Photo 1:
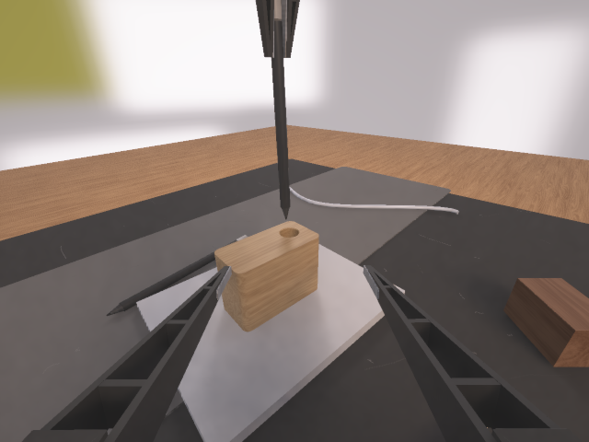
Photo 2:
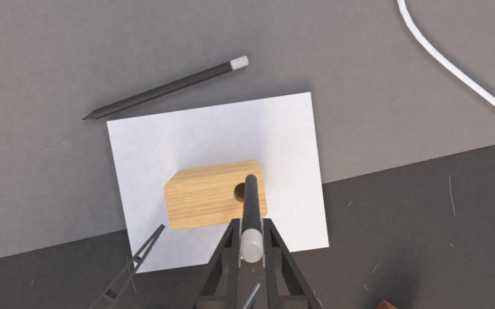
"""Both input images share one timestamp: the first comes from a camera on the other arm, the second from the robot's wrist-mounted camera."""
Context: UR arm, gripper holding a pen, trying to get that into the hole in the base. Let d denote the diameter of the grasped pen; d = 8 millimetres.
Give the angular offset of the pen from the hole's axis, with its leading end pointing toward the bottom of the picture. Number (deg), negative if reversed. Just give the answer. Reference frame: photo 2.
1
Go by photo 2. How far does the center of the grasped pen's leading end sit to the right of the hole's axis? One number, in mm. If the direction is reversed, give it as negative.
5.0
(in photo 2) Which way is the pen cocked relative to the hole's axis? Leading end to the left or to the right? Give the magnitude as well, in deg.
1 degree right
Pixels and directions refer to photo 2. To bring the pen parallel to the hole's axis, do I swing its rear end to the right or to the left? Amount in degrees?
1 degree right
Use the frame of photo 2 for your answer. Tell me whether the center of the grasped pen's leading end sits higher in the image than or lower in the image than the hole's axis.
Higher
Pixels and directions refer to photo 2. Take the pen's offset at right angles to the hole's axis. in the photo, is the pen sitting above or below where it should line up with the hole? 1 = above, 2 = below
1
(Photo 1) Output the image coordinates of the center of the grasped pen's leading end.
(286, 219)
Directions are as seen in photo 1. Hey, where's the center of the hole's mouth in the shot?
(289, 232)
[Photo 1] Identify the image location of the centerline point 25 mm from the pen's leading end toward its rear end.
(284, 190)
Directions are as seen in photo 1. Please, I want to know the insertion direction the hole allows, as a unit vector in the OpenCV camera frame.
[0.02, 0.89, 0.45]
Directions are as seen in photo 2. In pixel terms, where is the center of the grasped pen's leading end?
(251, 177)
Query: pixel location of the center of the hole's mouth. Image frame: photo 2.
(244, 192)
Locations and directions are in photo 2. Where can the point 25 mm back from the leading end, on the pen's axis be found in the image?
(251, 183)
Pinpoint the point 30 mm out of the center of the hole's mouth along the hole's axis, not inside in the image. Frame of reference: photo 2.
(243, 203)
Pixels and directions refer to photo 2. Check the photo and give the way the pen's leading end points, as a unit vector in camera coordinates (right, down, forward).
[0.01, -0.12, 0.99]
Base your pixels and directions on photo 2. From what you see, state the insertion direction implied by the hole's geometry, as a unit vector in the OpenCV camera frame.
[0.00, -0.14, 0.99]
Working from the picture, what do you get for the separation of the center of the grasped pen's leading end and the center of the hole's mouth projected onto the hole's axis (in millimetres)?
4.5
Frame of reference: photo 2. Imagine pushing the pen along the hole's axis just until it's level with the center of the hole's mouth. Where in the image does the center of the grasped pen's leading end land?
(251, 175)
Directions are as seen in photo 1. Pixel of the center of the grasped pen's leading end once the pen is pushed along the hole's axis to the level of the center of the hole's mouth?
(286, 224)
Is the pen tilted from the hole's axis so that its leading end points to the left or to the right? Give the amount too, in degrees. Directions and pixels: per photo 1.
1 degree right
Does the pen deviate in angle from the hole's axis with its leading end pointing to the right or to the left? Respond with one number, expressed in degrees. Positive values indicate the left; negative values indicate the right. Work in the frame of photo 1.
-1
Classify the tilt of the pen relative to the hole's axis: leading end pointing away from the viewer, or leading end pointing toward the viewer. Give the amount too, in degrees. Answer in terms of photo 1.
1 degree toward
